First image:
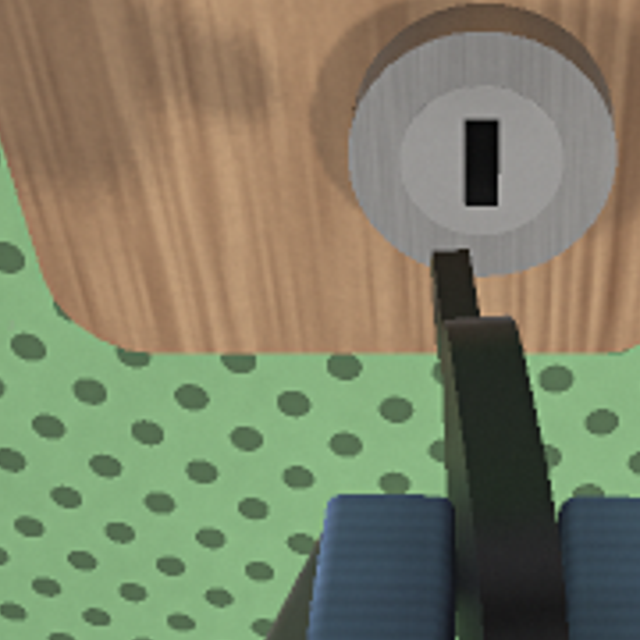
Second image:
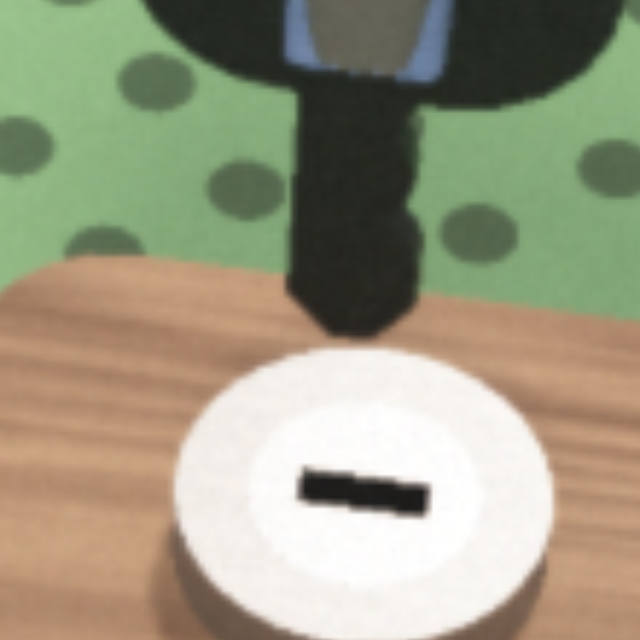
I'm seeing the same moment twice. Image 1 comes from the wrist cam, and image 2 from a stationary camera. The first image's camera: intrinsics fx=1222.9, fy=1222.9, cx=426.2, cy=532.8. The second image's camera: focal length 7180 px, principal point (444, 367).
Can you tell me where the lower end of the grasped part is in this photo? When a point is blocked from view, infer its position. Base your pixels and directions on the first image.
(448, 273)

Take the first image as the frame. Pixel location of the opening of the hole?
(481, 163)

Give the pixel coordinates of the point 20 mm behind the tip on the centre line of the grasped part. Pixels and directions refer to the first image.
(475, 455)

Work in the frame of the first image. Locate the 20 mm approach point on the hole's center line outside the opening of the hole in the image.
(475, 305)

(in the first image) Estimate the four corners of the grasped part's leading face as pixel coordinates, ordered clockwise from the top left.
(430, 261), (465, 258), (466, 285), (431, 288)

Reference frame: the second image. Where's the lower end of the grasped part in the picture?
(353, 324)

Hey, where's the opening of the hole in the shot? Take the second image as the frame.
(364, 493)

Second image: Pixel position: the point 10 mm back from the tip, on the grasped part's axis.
(361, 194)

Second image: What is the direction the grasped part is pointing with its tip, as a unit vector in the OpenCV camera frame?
[-0.06, 0.73, 0.69]

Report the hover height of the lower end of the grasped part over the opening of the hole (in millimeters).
17.8 mm

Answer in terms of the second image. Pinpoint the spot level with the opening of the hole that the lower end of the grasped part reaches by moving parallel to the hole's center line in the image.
(338, 516)

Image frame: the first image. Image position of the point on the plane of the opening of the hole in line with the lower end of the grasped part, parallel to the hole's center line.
(457, 150)

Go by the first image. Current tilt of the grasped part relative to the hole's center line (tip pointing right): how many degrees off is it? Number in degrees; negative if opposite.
-7

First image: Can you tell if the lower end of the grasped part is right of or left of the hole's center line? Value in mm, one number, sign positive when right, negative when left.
-2.1

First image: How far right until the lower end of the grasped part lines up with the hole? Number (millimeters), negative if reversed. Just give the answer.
2.1

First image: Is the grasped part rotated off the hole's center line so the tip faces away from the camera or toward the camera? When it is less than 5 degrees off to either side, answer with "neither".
neither

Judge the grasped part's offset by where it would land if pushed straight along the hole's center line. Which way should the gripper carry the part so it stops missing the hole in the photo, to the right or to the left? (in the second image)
It should carry it to the right.
